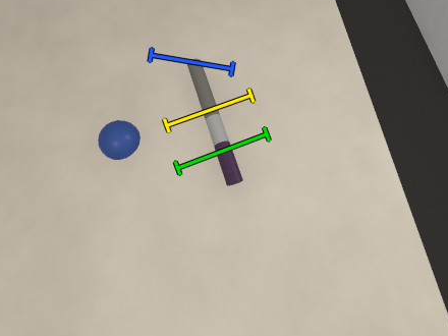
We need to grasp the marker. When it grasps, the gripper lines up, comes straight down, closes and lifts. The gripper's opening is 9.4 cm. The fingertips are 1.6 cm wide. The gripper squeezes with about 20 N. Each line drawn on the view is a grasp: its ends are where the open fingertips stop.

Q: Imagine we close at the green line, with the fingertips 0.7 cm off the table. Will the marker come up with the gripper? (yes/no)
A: yes
